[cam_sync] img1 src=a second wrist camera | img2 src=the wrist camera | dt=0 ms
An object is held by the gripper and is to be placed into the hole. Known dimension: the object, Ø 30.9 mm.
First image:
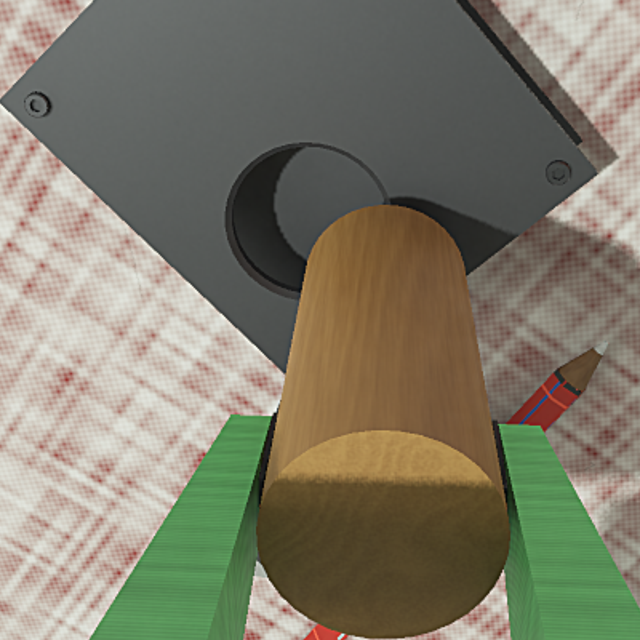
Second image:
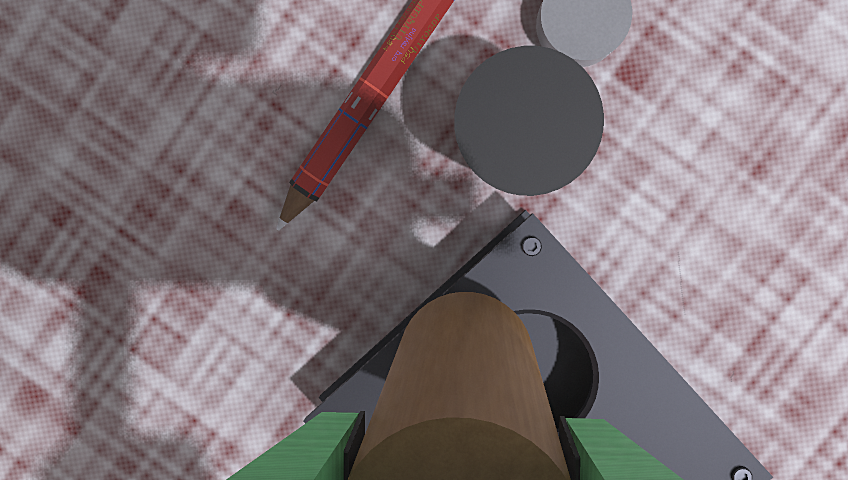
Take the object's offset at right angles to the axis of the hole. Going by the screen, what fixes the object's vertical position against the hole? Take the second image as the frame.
Bring it lower

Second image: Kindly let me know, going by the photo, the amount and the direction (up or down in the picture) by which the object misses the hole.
Up, 7.2 mm

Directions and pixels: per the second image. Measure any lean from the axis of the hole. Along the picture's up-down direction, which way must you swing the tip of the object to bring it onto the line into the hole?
Downward

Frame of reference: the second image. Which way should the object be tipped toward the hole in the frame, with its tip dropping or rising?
dropping

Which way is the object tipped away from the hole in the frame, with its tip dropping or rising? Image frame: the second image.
rising

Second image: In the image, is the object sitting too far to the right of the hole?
No
